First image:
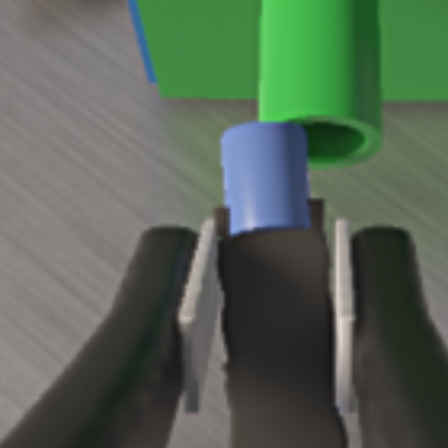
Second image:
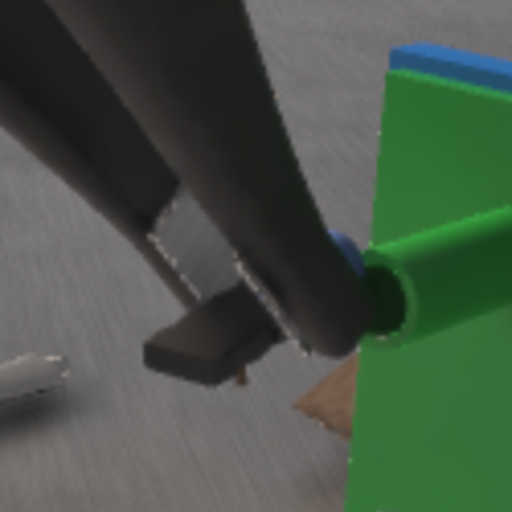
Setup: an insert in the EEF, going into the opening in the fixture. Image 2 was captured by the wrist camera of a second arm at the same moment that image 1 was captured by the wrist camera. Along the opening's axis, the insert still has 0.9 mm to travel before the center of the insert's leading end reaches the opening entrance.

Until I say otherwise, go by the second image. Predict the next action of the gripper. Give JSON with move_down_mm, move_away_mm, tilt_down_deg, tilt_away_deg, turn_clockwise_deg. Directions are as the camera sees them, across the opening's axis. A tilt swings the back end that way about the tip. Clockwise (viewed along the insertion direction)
{"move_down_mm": 6.8, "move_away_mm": -3.4, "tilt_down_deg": -10, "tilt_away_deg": 0, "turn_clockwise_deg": 0}
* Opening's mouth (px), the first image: (320, 143)
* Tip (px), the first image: (263, 133)
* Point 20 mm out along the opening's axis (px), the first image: (321, 317)
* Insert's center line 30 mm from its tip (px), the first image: (286, 419)
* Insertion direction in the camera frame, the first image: [0.00, -0.92, 0.39]
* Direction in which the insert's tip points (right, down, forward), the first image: [-0.09, -0.97, 0.24]
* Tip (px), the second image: (337, 260)
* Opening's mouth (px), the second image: (375, 301)
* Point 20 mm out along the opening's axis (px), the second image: (280, 333)
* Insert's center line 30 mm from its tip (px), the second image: (205, 347)
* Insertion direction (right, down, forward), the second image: [0.65, -0.27, 0.71]
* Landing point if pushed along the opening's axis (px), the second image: (341, 259)
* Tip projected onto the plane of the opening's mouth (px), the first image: (263, 126)
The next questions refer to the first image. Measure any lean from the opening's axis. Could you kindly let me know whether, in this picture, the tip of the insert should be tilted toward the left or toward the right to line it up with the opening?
The tip should be tilted toward the right.
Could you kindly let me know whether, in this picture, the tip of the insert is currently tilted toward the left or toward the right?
The tip is tilted toward the left.
